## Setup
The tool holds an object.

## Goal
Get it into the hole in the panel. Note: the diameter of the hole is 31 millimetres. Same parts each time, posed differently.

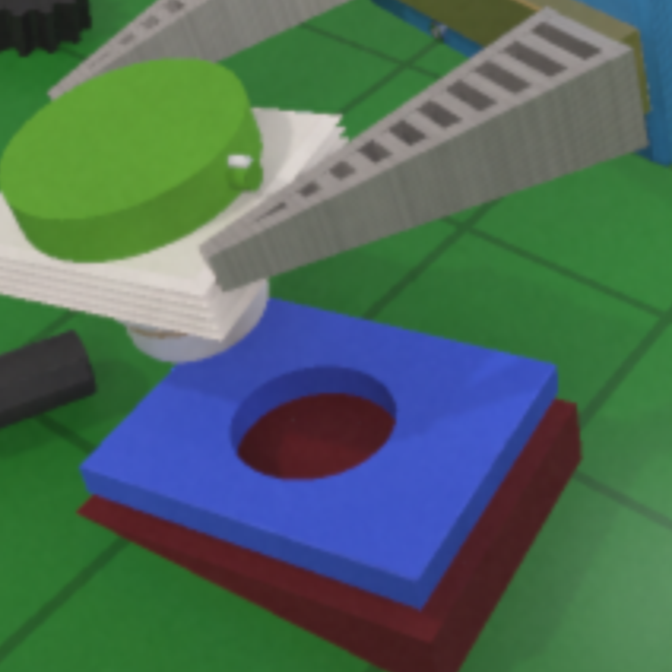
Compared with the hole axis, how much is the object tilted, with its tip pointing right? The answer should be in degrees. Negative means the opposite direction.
8
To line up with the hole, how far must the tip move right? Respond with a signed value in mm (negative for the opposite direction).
16
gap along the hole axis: 13 mm

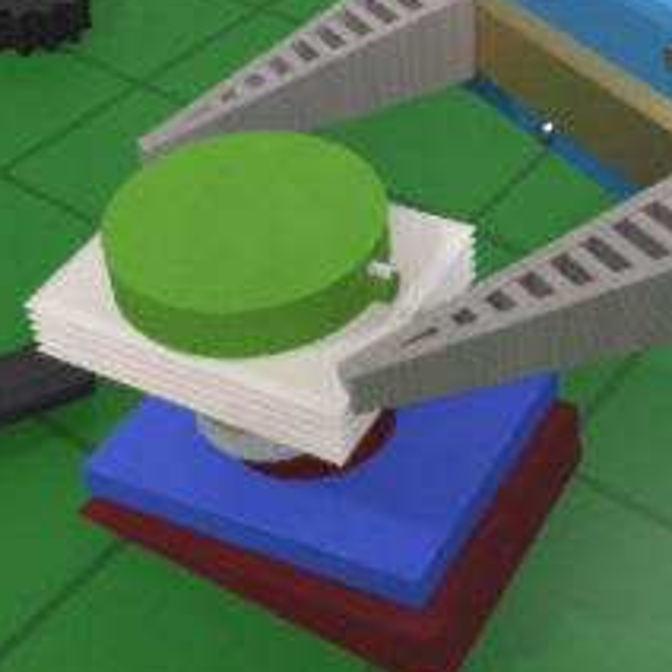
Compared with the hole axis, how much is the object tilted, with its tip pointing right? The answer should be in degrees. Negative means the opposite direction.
-3
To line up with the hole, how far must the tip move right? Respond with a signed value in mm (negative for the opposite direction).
6
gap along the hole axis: 9 mm

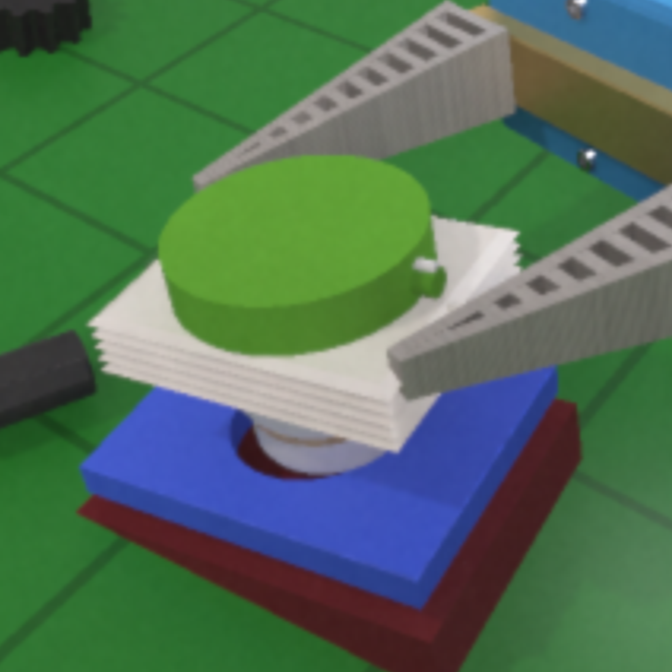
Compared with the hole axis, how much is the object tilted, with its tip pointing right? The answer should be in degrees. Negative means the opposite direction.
0
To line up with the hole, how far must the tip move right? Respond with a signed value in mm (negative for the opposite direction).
-4
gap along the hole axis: 0 mm

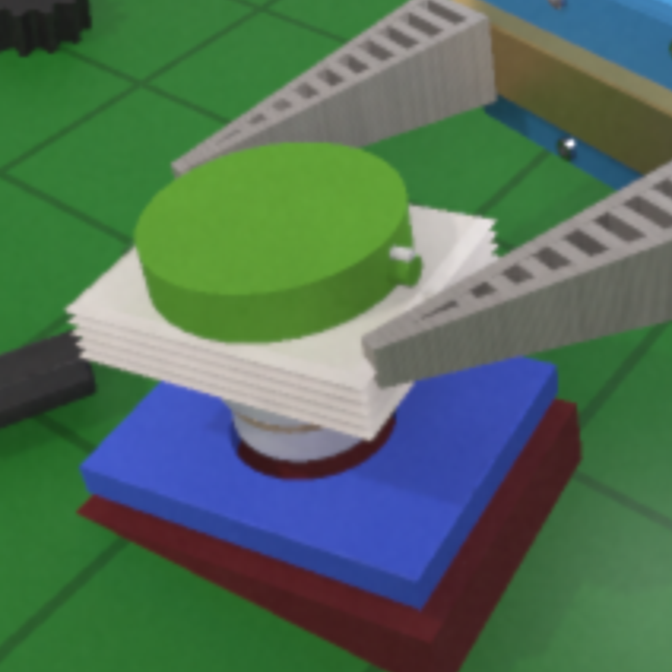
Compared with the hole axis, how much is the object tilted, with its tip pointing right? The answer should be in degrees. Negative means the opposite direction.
0
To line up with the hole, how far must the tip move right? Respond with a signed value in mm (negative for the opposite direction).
0
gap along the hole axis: 3 mm

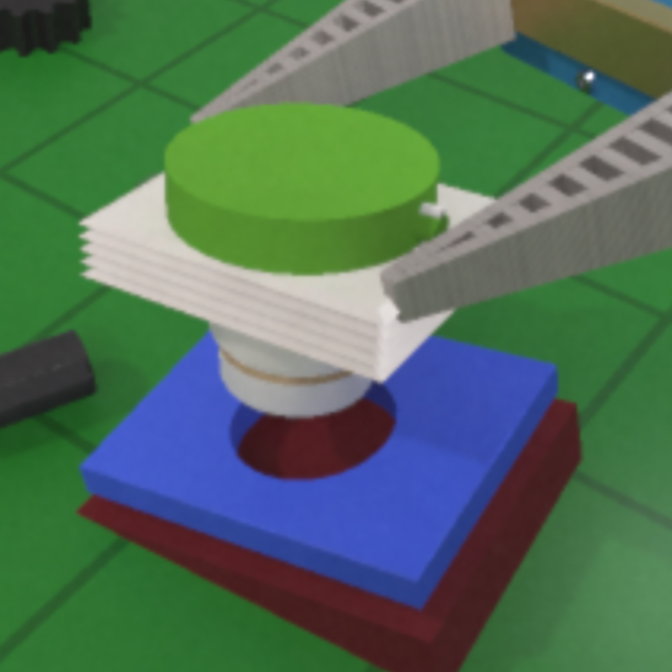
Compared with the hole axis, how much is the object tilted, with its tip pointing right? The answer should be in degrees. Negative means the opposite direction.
-11
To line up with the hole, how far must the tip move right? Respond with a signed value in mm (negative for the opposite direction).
1
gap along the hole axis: 10 mm

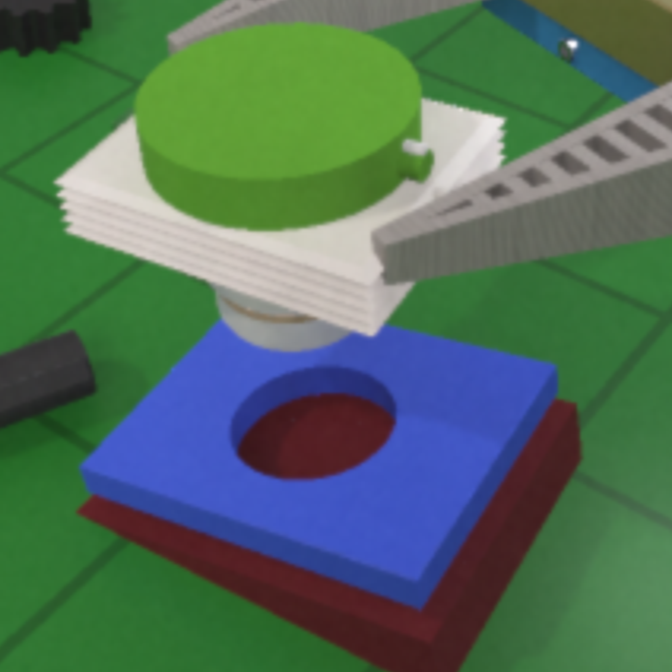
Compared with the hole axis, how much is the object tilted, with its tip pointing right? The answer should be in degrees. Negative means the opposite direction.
-4
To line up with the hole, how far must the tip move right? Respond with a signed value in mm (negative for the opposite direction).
-2
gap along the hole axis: 23 mm

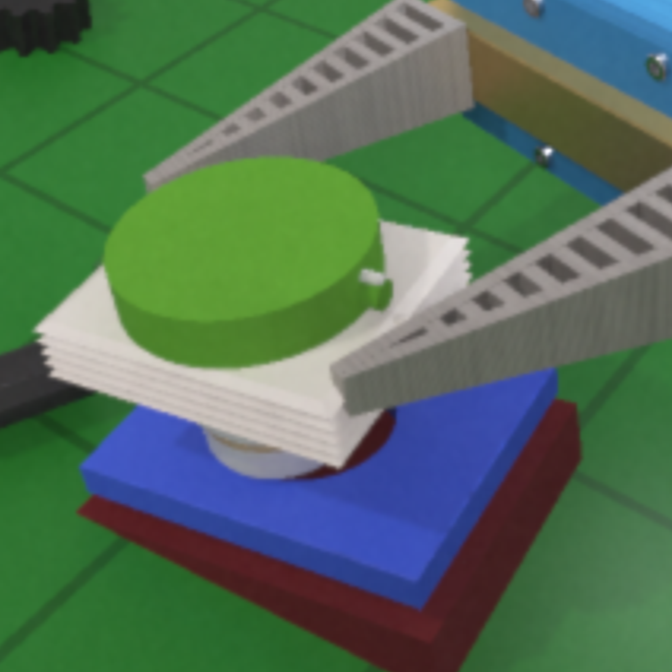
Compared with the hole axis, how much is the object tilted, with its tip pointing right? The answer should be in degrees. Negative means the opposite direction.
0
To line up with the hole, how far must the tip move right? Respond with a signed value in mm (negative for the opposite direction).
5
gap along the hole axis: 2 mm

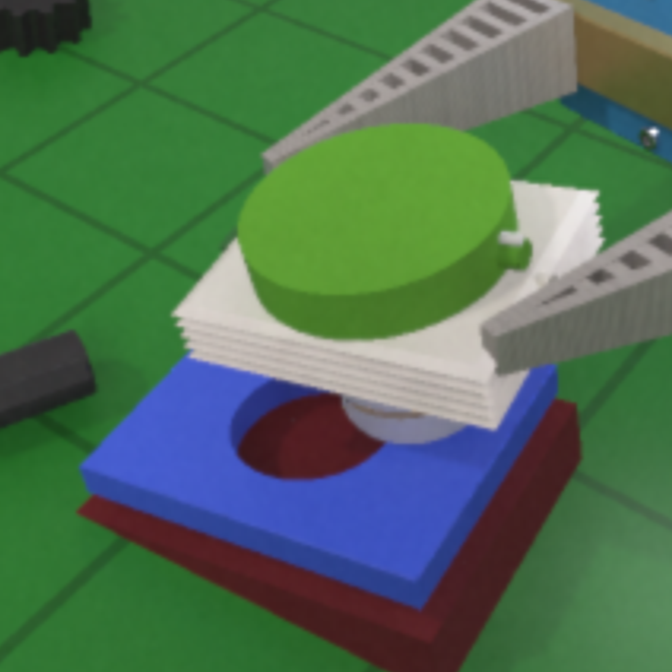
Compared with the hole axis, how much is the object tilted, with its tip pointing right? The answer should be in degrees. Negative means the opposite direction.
5
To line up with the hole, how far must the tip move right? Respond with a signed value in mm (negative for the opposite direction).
-20
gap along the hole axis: 2 mm
